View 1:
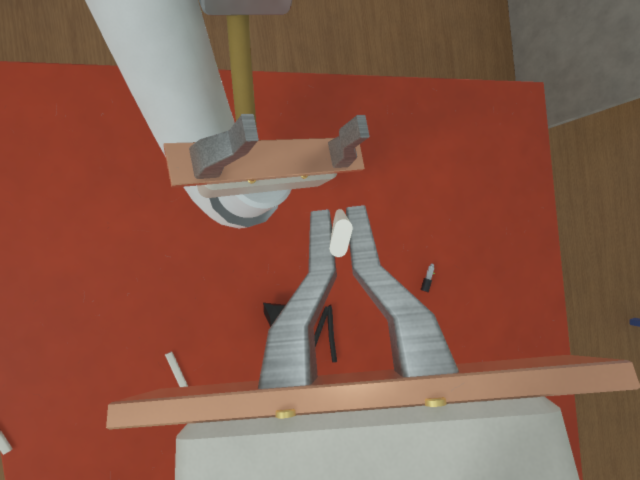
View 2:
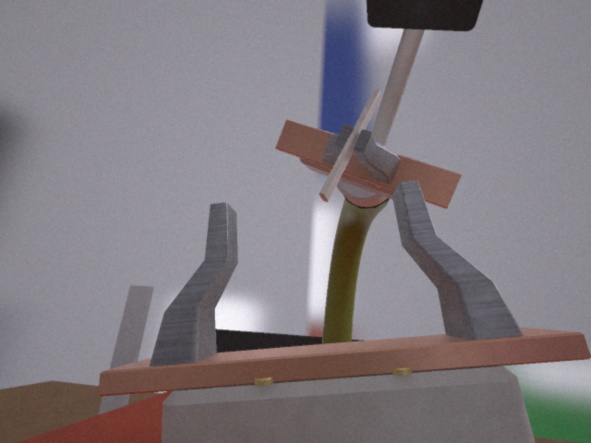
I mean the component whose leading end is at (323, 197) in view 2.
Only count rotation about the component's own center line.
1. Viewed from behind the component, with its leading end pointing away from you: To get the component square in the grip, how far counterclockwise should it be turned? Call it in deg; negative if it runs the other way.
21
